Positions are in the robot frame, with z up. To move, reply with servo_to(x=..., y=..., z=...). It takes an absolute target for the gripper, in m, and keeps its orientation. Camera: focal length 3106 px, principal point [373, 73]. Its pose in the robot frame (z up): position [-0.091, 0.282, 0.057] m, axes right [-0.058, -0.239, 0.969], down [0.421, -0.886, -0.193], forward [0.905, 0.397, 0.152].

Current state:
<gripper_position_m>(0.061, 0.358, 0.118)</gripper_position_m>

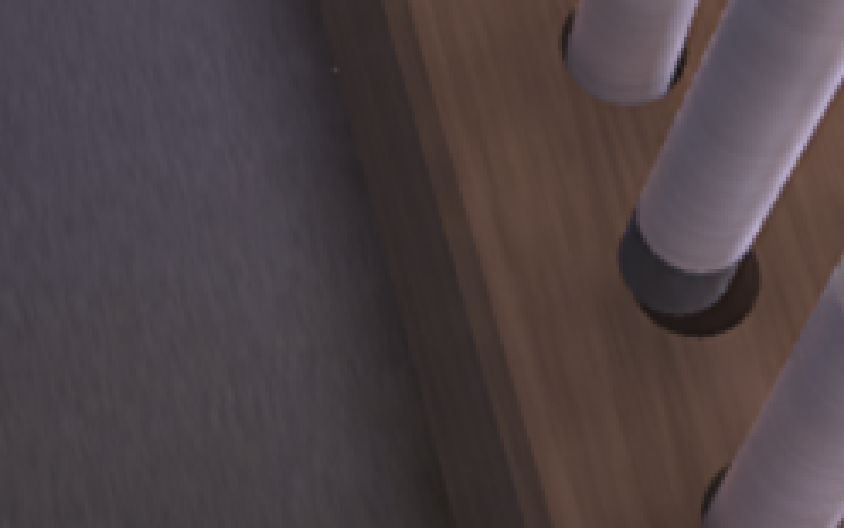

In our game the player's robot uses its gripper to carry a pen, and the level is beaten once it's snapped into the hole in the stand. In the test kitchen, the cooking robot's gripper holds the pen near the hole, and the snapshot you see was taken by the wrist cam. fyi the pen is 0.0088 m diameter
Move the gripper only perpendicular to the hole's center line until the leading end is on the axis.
servo_to(x=0.061, y=0.359, z=0.121)
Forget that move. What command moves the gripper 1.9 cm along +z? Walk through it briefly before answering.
Now at (0.061, 0.358, 0.118)
Move by (0.000, 0.000, 0.019)
x: 0.061 + 0.000 = 0.061
y: 0.358 + 0.000 = 0.358
z: 0.118 + 0.019 = 0.137
Final answer: servo_to(x=0.061, y=0.358, z=0.137)
